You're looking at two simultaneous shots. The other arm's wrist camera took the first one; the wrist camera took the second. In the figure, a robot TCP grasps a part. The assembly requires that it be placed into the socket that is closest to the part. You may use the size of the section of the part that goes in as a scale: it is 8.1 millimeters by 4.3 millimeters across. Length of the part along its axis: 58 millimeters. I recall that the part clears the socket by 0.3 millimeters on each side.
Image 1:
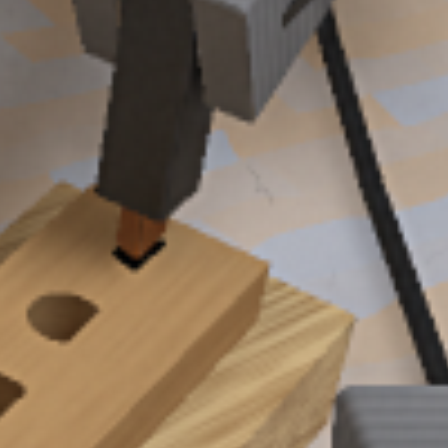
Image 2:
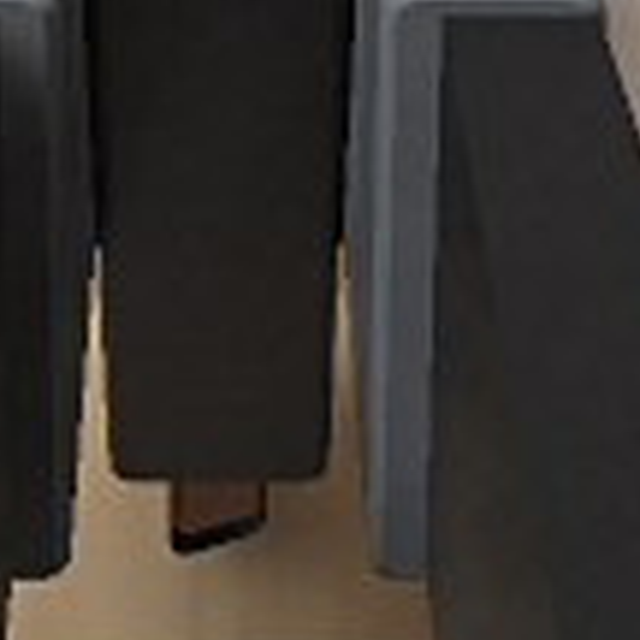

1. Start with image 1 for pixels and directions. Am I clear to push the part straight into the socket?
Yes. It's lined up and straight, so slide it straight in.
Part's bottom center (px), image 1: (138, 240)
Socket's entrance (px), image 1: (136, 250)
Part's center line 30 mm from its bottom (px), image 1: (171, 48)
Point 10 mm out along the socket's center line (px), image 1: (146, 190)
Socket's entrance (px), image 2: (217, 477)
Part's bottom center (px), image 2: (219, 465)
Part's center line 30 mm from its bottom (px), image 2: (219, 119)
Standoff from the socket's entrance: 1.6 mm
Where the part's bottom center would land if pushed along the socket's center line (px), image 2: (219, 480)
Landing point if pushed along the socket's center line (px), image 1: (136, 249)
